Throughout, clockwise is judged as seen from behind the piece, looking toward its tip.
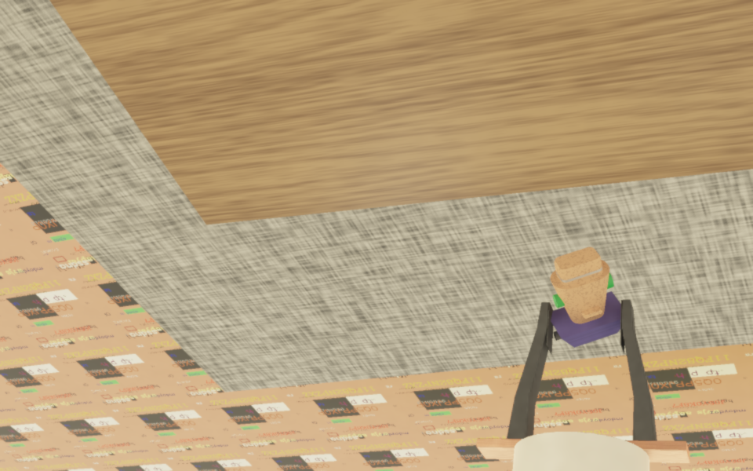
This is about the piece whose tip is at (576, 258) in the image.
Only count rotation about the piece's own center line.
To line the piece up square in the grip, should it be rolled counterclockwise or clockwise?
counterclockwise
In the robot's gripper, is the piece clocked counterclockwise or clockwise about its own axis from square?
clockwise
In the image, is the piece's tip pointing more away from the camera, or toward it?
toward
